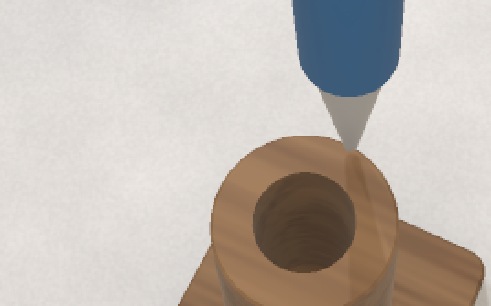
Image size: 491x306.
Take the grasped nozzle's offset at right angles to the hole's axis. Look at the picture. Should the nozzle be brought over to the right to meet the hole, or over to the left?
left
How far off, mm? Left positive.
-6.2 mm
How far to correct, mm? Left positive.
6.2 mm
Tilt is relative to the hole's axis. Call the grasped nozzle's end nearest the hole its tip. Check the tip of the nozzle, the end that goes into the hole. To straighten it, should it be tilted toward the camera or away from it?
Toward the camera
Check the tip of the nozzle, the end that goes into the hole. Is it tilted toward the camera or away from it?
Away from it
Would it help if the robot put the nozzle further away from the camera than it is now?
No
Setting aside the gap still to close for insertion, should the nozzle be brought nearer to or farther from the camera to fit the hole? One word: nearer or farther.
nearer
